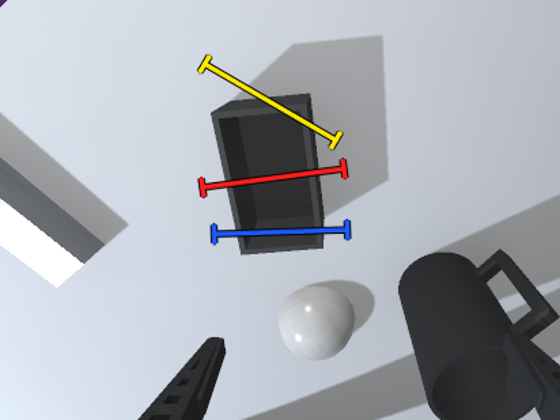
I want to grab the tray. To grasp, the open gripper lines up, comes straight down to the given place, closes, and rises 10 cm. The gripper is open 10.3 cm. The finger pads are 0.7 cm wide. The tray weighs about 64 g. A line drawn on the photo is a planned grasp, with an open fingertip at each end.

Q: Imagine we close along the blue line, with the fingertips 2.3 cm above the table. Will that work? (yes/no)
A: yes
